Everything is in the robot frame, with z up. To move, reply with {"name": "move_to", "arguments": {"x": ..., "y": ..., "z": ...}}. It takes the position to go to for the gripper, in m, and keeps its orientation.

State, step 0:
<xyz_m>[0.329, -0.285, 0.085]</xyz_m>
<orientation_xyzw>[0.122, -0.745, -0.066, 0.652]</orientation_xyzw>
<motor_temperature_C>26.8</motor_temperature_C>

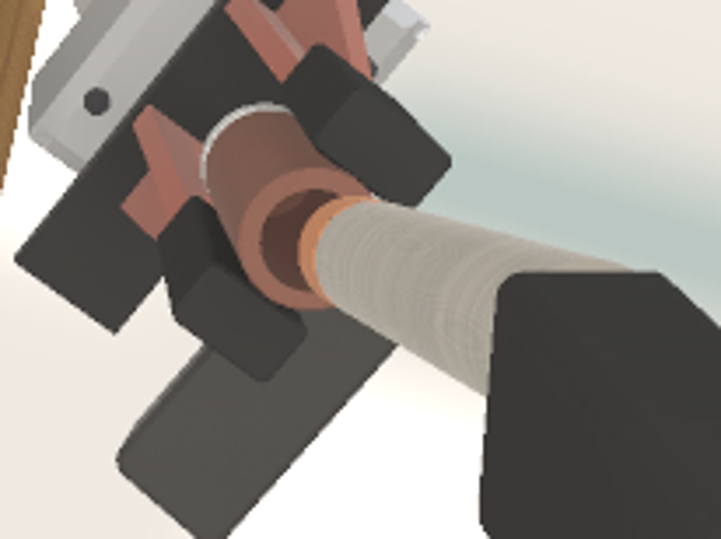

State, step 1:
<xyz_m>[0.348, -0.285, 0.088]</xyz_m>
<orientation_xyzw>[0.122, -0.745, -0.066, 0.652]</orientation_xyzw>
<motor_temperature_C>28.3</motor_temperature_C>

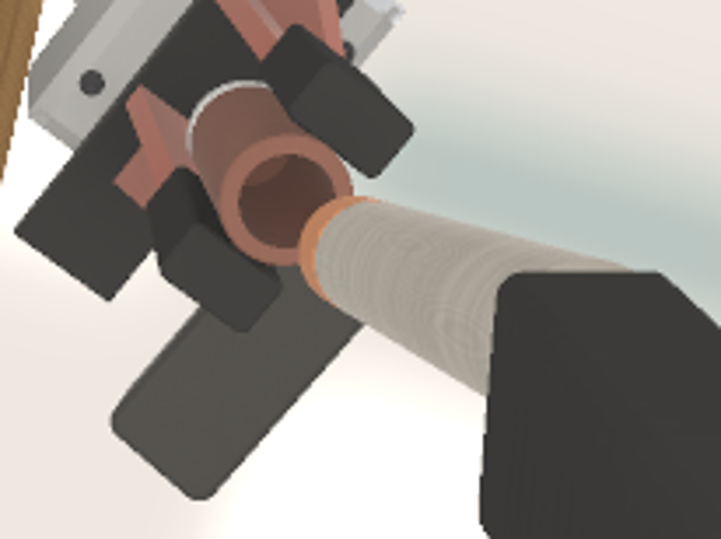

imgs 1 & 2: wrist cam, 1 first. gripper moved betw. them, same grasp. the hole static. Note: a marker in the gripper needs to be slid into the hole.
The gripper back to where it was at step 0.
{"name": "move_to", "arguments": {"x": 0.329, "y": -0.285, "z": 0.085}}
